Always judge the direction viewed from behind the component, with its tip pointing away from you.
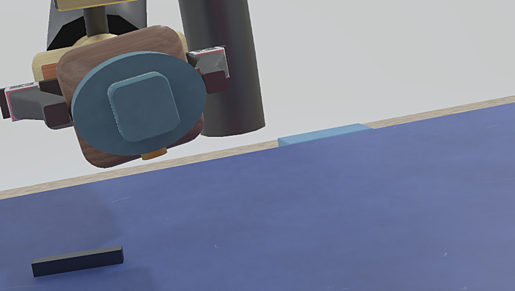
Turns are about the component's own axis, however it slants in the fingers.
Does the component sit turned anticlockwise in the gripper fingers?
no
